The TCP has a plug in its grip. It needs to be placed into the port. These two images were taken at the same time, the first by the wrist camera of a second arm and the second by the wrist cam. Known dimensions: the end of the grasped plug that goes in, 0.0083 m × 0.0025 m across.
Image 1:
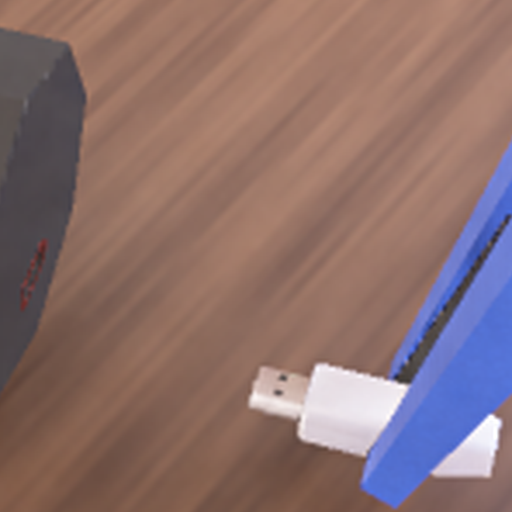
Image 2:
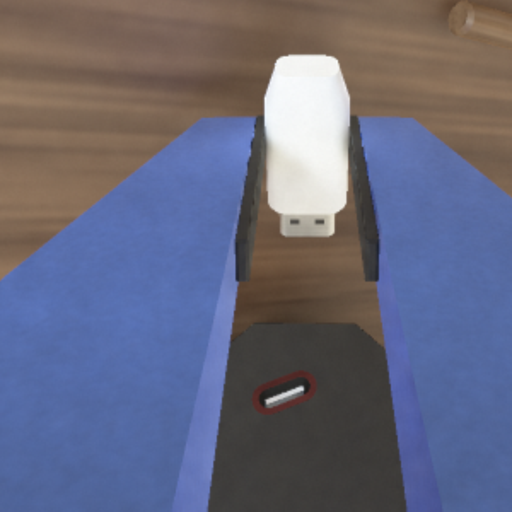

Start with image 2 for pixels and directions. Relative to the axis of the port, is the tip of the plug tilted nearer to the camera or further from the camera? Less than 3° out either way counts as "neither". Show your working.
Tip at [307, 230]
30 mm back along its center line: [307, 72]
If it were straight, that would be at [306, 72]
The difference has a component of 0.4 px nearer to the camera
At about 4.61 px/mm, that's 0.4 / 4.61 = 0.1 mm
Its back end leans asin(0.1 / 30) = 0° that way
Final answer: neither
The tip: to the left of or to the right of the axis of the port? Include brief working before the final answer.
Tip at [307, 230], port at [284, 392]
Gap along the axis ≈ 32.1 mm
Pushed straight in, it lands at [307, 358]
Its miss has a component of 23.1 px to the right
Scale that way ≈ 5.85 px/mm
Offset = 23.1 / 5.85 = 3.9 mm
Final answer: Right
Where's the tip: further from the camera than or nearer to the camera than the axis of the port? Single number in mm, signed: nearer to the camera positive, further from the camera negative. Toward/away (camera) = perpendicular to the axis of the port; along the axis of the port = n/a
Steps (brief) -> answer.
Image 2: tip at [307, 230], port at [284, 392]
Image 1: tip at [254, 386], port at [33, 273]
Let g be the gap along the axis, d the offset away from image 2's camera, and s the offset to the right in image 2
s ≈ 4.0 mm
In image 2 it looks 21.5 mm out along the axis: 0.51 g + 0.86 d - 0.02 s = 21.5
In image 1 it looks 31.4 mm out along the axis: 0.98 g + 0.12 d - 0.17 s = 31.4
Solving: g = 32.0 mm, d = 6.1 mm
Final answer: -6.1
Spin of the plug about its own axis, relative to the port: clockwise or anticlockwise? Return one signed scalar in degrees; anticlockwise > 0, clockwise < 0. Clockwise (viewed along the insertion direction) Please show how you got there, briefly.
Across its tip, its midline runs from [280, 230] to [334, 230]
Matched to the port, that would run from [281, 239] to [331, 223]
So it's rolled about 22° clockwise
Final answer: -22
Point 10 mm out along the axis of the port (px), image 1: [104, 291]
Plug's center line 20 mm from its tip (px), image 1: [407, 426]
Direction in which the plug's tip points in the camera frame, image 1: [-0.95, -0.21, 0.23]
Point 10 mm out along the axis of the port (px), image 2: [283, 356]
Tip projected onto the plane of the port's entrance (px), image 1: [20, 326]
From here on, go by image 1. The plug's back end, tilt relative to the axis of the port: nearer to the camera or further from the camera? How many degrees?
0°
